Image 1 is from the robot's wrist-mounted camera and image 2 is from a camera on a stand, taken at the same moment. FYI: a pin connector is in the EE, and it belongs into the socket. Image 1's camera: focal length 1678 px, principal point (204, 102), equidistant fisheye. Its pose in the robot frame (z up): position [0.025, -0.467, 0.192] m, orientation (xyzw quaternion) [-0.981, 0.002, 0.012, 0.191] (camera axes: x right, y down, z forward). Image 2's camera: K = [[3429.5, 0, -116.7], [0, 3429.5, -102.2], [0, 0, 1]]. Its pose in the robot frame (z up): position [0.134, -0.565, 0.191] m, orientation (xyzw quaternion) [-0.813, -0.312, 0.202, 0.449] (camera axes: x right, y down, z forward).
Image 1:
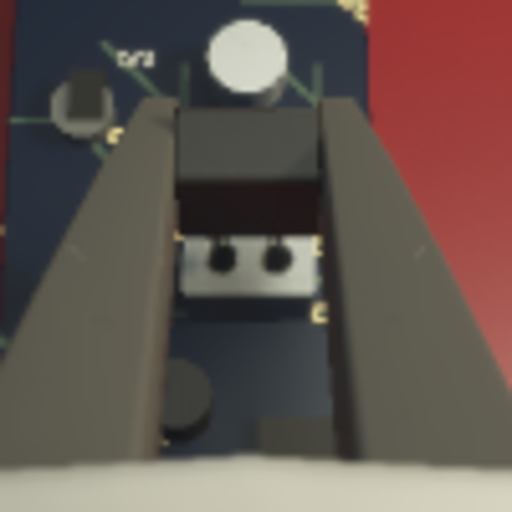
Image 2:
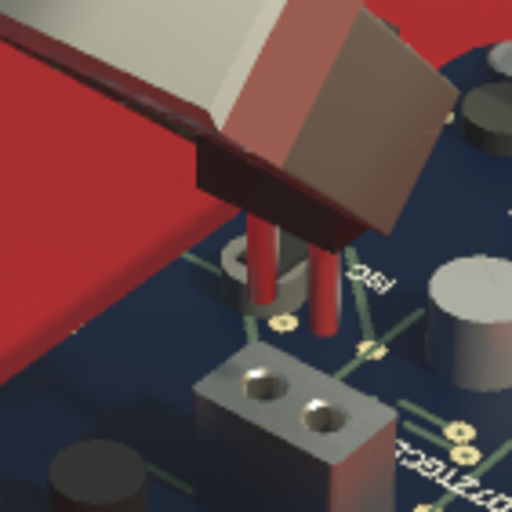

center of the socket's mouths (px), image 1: (248, 257)
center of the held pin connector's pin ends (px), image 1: (248, 236)
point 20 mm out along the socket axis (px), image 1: (248, 186)
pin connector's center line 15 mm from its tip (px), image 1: (248, 179)
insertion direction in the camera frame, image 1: [0.02, 0.38, 0.93]
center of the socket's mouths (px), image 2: (294, 400)
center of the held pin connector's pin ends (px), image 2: (292, 311)
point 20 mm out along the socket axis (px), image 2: (298, 156)
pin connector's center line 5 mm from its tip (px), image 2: (293, 249)
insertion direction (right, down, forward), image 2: [0.05, 0.86, 0.52]
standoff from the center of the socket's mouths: 8 mm
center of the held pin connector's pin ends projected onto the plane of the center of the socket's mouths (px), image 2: (290, 403)
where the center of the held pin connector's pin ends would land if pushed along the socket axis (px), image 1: (248, 261)
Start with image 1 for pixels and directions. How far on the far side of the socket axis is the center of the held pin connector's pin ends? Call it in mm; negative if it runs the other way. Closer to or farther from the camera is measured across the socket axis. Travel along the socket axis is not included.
0
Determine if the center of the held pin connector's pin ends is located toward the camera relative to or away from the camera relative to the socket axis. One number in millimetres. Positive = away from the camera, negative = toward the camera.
0
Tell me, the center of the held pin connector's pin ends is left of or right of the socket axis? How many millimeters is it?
0 mm
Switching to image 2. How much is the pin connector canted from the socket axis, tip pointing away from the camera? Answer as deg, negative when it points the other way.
0
